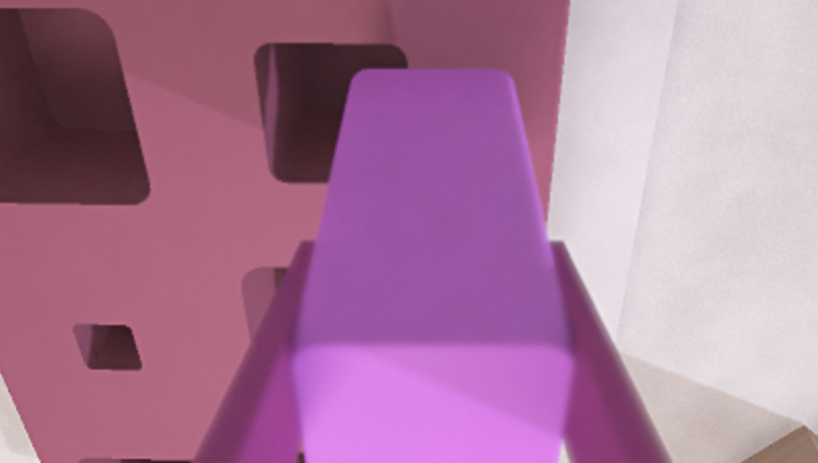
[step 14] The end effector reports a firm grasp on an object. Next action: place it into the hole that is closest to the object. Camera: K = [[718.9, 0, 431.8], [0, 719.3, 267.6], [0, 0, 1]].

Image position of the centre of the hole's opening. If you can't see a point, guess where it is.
x=334, y=117
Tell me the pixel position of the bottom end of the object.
x=432, y=142
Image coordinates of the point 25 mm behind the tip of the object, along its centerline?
x=432, y=222
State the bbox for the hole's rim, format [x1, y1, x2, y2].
[250, 42, 410, 185]
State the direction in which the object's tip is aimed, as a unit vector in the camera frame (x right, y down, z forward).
[0.00, -0.61, 0.79]
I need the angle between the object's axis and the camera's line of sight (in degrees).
28
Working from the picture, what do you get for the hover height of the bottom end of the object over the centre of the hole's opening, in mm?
11
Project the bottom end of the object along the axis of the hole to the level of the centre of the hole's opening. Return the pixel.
x=434, y=118
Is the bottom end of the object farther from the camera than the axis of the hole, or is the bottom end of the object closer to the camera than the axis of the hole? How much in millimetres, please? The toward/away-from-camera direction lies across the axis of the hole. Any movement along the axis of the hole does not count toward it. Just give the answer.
5 mm closer
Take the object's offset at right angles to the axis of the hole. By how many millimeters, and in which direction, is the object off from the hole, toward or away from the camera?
5 mm toward the camera
